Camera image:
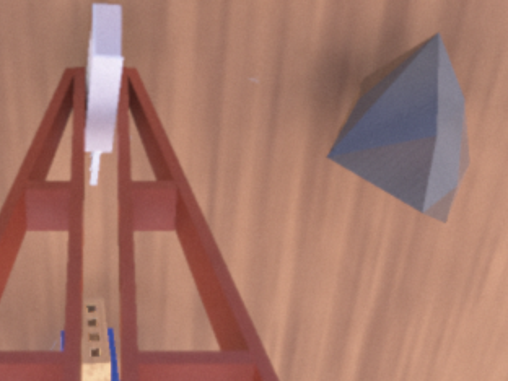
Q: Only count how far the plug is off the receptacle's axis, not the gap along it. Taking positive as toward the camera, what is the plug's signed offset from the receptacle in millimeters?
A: -5.1 mm

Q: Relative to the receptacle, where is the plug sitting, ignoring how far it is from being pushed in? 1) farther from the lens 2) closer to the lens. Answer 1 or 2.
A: 1

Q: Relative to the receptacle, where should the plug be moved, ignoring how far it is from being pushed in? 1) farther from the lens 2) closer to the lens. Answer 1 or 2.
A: 2

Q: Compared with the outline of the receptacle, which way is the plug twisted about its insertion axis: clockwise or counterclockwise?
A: It's twisted clockwise.

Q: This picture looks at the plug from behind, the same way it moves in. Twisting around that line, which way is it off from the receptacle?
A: Clockwise.

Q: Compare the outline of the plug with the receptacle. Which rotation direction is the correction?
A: Counterclockwise

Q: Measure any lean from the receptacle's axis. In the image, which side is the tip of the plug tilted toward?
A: Left

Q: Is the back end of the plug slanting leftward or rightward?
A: It slants rightward.

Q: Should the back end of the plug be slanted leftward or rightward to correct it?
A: It should be slanted leftward.
